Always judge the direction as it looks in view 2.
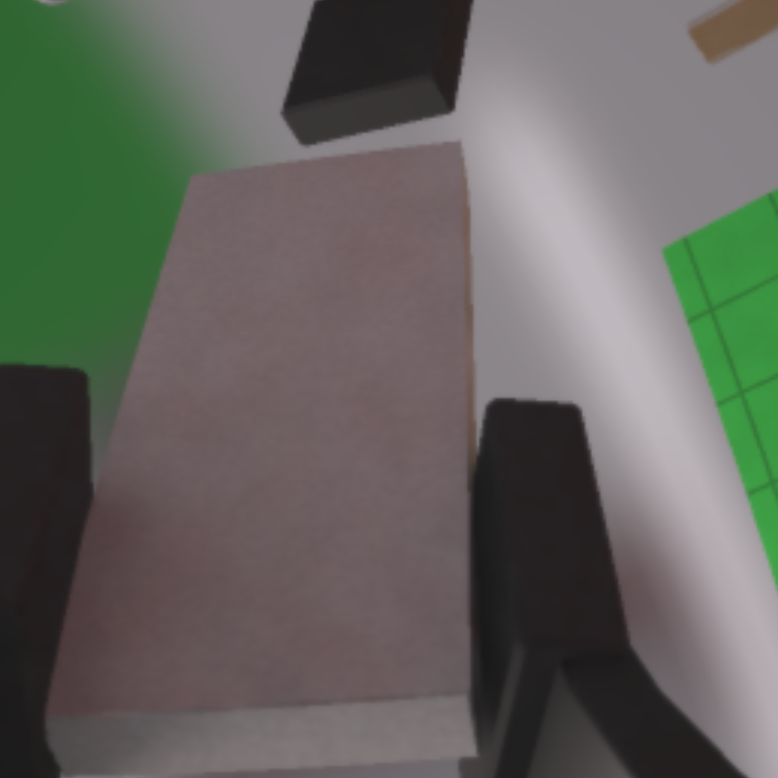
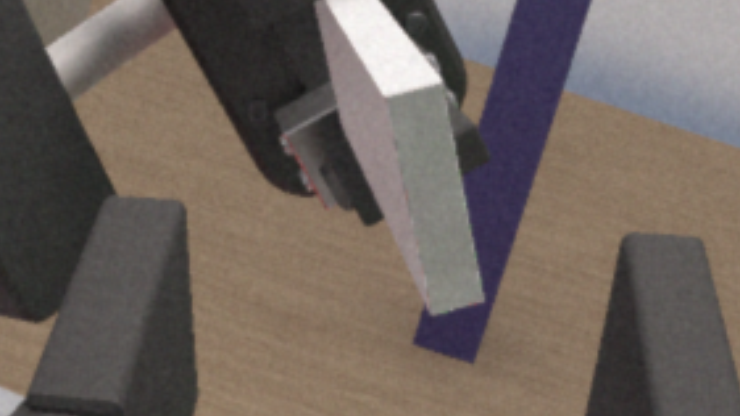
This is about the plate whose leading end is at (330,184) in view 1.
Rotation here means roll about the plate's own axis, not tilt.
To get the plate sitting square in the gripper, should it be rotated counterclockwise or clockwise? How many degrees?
15° counterclockwise
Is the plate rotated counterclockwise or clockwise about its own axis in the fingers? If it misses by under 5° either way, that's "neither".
clockwise
